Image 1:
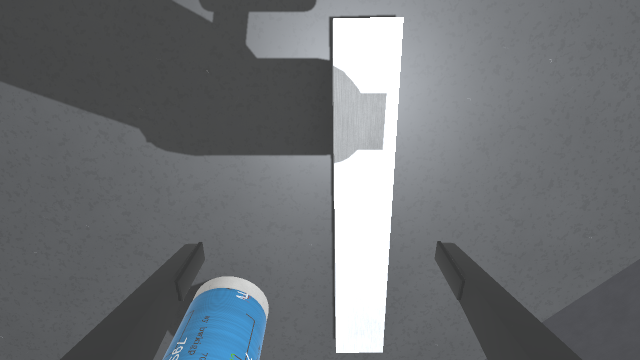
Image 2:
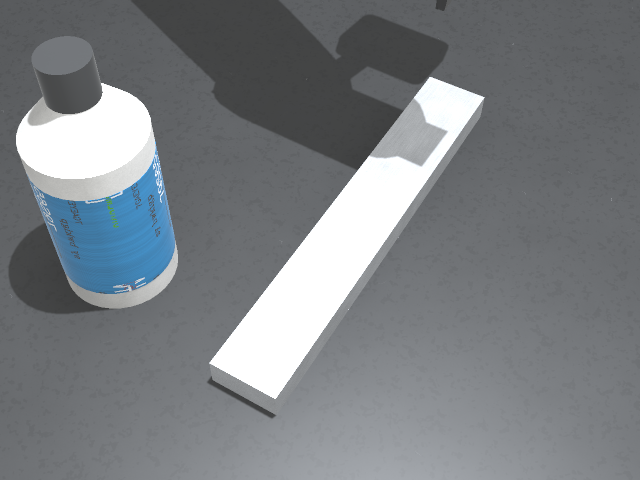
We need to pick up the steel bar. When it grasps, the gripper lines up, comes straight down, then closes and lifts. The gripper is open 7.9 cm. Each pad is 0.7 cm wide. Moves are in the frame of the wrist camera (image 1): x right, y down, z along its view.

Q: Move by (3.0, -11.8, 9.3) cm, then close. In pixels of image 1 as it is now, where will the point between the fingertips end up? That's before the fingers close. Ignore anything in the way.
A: (368, 29)

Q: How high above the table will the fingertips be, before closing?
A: 1.1 cm

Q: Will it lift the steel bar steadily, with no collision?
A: No.

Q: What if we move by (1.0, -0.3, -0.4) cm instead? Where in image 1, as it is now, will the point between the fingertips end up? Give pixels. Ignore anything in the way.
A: (351, 243)

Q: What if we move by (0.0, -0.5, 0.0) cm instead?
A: (319, 236)

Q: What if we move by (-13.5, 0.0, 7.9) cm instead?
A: (87, 221)
